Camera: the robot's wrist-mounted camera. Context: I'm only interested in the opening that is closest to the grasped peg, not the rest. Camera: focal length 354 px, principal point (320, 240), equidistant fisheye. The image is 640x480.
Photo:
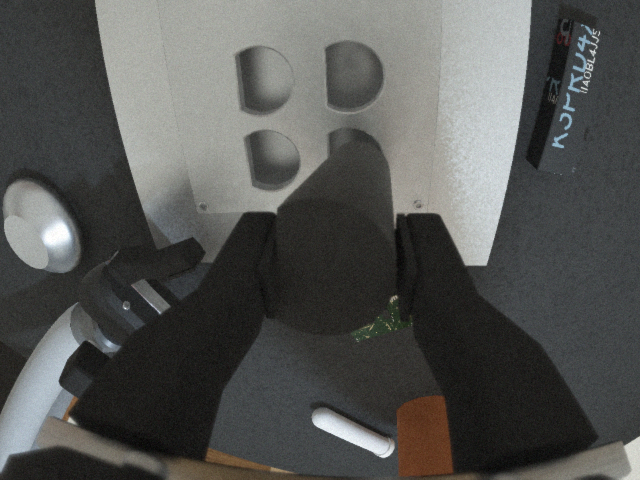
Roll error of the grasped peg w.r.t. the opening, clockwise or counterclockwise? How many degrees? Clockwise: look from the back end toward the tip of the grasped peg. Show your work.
Across its tip, its midline runs from (331, 172) to (382, 177)
Matched to the opening, that would run from (330, 173) to (383, 175)
So it's rolled about 4° clockwise
Answer: Clockwise, 4°
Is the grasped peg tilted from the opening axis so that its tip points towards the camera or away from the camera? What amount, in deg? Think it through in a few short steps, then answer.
Tip at (356, 174)
50 mm back along its center line: (345, 203)
If it were straight, that would be at (358, 235)
The difference has a component of 28.9 px towards the camera
At about 2.47 px/mm, that's 28.9 / 2.47 = 11.7 mm
Its back end leans asin(11.7 / 50) = 14° that way, so its tip points away from the camera
Answer: Away, 14°
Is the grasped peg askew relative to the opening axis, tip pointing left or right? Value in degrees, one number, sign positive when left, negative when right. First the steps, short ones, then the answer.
Tip at (356, 174)
50 mm back along its center line: (345, 203)
If it were straight, that would be at (358, 235)
The difference has a component of 12.5 px left
At about 2.92 px/mm, that's 12.5 / 2.92 = 4.3 mm
Its back end leans asin(4.3 / 50) = 5° that way, so its tip points right
Answer: -5
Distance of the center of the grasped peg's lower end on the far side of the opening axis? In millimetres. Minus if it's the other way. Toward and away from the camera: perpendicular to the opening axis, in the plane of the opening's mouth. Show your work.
Tip at (356, 174), opening at (348, 160)
Gap along the axis ≈ 5.5 mm
Pushed straight in, it lands at (356, 169)
Its miss has a component of 9.2 px away from the camera
Scale that way ≈ 1.9 px/mm
Offset = 9.2 / 1.9 = 4.8 mm
Answer: 4.8
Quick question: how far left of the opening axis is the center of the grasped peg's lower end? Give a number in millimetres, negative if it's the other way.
-3.7
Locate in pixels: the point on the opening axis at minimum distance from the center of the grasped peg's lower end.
(348, 165)
